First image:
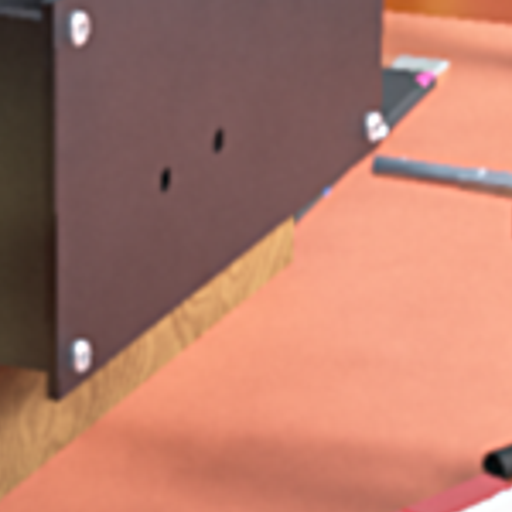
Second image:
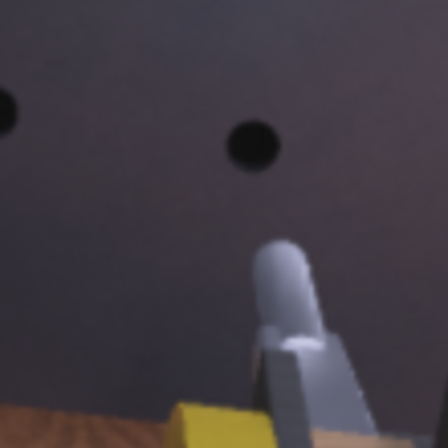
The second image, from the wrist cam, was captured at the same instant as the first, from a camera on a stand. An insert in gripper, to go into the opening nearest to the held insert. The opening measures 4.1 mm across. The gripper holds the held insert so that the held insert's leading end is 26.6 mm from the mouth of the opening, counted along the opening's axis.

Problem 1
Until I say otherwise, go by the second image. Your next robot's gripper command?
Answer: It's lined up and straight, so slide it straight in.
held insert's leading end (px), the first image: (375, 165)
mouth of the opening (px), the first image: (218, 140)
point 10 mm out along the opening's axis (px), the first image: (276, 149)
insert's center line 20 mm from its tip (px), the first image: (496, 183)
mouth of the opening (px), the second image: (252, 146)
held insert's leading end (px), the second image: (279, 267)
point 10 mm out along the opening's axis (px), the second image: (261, 187)
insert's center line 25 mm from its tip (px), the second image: (311, 413)
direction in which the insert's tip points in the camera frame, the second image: [-0.06, -0.36, 0.93]
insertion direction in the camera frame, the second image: [-0.06, -0.37, 0.93]
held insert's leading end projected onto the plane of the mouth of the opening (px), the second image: (254, 149)
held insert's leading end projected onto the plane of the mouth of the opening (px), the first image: (219, 141)
